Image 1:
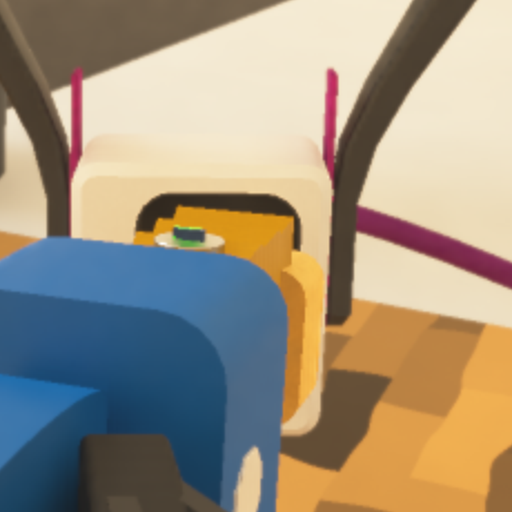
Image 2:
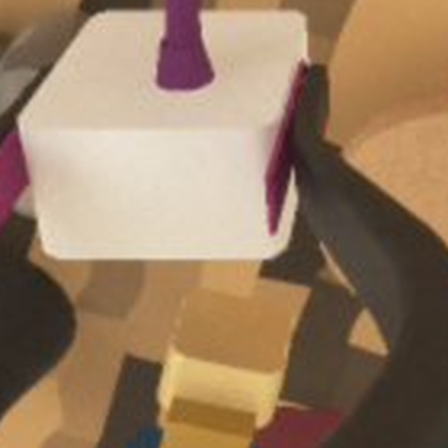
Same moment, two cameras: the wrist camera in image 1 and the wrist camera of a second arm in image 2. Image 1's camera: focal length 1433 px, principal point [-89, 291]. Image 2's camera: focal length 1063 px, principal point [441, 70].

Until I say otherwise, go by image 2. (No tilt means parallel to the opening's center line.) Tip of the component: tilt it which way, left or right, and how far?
16° to the left

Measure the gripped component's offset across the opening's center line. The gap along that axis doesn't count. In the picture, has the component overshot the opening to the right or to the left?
It has overshot to the right.

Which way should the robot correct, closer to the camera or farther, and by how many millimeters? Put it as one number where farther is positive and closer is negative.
+1.7 mm

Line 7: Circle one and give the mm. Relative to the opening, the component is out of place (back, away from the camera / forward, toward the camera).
Forward, toward the camera, 1.7 mm

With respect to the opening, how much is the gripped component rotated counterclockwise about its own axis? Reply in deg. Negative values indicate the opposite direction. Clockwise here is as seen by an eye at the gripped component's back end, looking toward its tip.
-1
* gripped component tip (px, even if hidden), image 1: [244, 318]
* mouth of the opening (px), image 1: [216, 271]
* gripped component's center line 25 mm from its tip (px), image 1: [183, 378]
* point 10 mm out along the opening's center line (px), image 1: [216, 293]
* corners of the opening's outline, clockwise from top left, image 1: [139, 195], [299, 197], [292, 346], [136, 341]
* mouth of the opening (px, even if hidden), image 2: [201, 207]
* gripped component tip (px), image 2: [234, 329]
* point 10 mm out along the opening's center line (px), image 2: [207, 261]
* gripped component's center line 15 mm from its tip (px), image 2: [216, 400]
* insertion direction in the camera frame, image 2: [0.00, -0.89, -0.45]
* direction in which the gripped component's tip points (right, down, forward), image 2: [0.28, -0.88, -0.39]
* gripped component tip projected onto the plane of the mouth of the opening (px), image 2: [221, 211]
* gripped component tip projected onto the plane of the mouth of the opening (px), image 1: [240, 265]

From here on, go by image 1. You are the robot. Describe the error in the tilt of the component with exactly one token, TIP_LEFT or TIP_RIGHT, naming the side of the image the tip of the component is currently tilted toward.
TIP_RIGHT

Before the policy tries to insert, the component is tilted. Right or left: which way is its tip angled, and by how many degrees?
Right, 16 degrees
